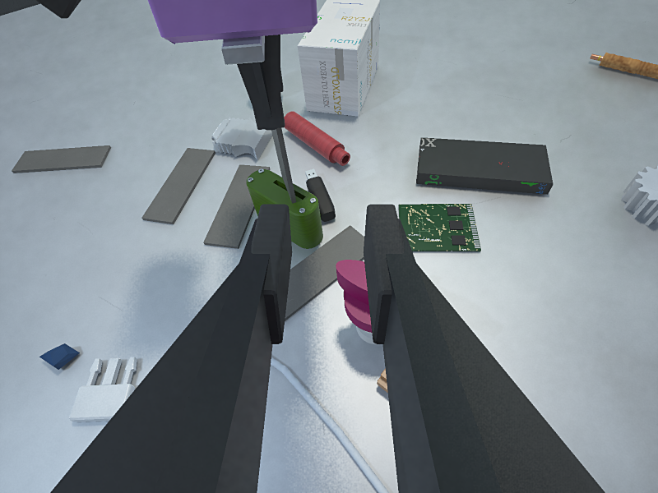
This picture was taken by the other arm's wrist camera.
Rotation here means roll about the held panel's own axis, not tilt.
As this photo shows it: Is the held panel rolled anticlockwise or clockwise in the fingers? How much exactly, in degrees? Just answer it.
13 deg anticlockwise

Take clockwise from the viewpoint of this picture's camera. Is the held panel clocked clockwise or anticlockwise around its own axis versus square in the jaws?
anticlockwise

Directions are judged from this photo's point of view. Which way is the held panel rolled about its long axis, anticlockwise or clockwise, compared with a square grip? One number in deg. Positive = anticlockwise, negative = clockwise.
+13
